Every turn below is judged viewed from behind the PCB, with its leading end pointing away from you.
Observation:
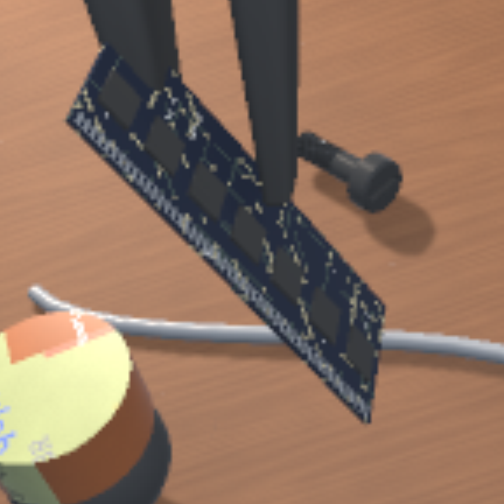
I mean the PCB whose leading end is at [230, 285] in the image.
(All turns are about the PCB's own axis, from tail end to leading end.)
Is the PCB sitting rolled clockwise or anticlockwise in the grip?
Clockwise
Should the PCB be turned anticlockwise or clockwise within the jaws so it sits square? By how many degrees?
30° anticlockwise
